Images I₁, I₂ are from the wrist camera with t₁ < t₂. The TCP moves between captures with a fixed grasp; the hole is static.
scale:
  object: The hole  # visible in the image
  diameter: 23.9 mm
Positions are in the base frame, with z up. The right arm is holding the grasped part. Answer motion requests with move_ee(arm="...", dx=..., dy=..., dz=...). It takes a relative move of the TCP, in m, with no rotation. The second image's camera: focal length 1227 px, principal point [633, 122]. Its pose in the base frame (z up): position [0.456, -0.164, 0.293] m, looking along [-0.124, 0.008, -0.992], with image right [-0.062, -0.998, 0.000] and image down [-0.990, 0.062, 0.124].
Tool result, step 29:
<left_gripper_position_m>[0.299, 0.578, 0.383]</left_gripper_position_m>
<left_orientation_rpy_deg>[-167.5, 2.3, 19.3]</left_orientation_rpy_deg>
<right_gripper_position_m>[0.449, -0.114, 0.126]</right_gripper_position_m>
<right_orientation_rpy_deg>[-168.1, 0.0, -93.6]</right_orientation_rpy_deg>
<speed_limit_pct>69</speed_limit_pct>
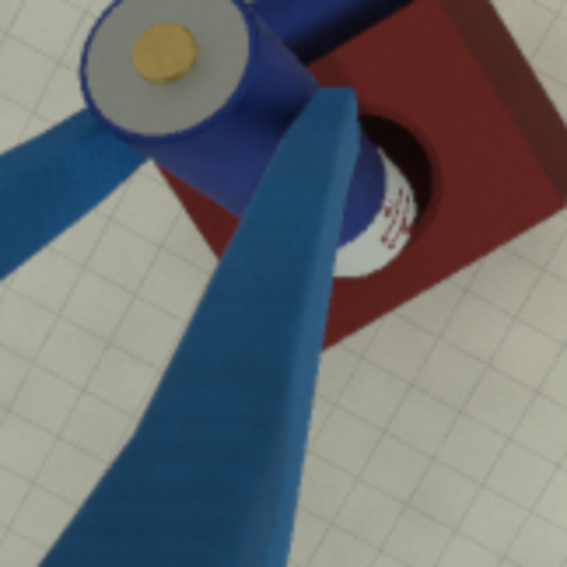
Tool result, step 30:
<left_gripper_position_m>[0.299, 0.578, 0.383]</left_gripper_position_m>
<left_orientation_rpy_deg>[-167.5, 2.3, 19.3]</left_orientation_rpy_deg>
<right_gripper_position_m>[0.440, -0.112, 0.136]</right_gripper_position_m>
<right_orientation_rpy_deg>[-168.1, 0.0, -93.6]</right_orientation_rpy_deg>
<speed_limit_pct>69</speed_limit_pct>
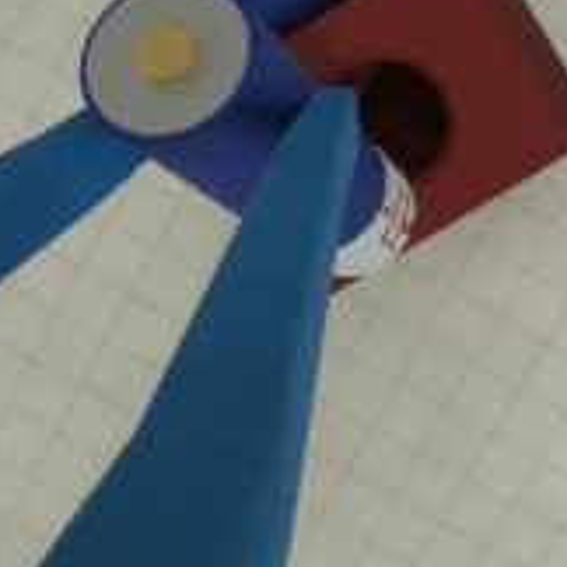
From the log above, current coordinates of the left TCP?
[0.299, 0.578, 0.383]
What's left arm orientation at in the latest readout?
[-167.5, 2.3, 19.3]
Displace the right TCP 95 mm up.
move_ee(arm="right", dx=0.000, dy=0.000, dz=0.095)
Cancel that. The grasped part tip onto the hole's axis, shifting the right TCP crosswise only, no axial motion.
move_ee(arm="right", dx=0.012, dy=-0.001, dz=0.000)
